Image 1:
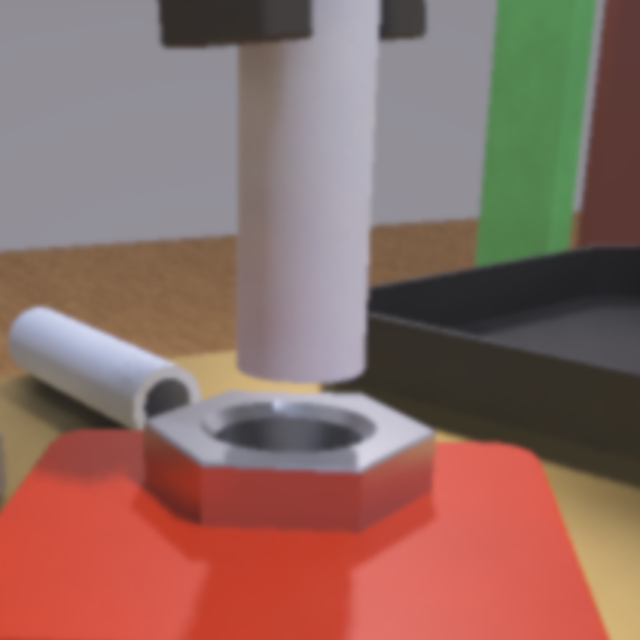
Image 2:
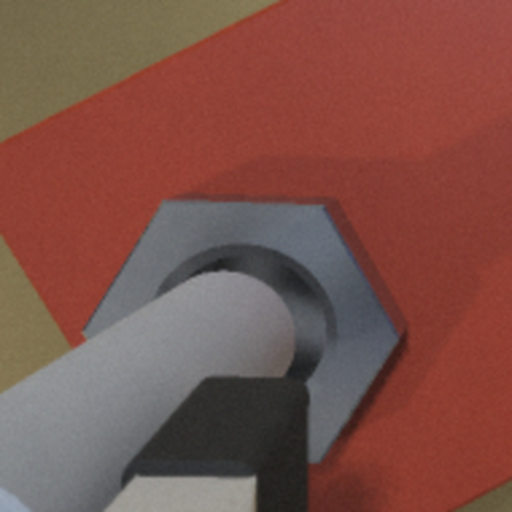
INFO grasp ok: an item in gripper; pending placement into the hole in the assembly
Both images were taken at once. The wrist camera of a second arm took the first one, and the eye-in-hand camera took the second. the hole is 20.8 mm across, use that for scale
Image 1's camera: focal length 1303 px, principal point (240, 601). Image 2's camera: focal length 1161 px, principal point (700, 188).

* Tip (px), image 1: (299, 366)
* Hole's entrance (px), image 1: (288, 425)
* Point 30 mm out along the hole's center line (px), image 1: (294, 201)
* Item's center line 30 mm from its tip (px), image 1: (305, 132)
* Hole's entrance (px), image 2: (242, 335)
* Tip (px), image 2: (224, 338)
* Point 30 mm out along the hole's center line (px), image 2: (166, 399)
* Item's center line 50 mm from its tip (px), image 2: (55, 483)
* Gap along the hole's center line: 8.5 mm
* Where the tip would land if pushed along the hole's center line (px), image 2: (243, 323)
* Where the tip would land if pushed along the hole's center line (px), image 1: (297, 427)
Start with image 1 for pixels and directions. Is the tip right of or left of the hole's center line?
Right
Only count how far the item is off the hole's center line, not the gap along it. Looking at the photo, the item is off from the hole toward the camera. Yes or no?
Yes
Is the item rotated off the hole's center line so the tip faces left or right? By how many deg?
0°
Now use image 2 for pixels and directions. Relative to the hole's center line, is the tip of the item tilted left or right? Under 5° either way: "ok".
ok
